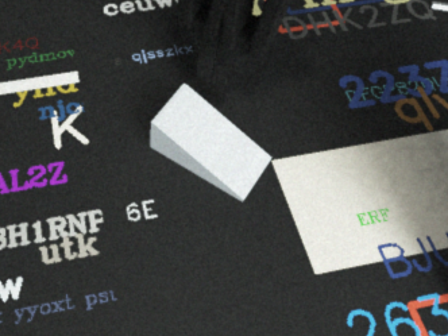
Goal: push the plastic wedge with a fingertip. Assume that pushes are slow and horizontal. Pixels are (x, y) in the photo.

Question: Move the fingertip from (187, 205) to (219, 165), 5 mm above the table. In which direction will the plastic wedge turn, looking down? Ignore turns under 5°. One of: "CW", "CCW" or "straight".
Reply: CCW
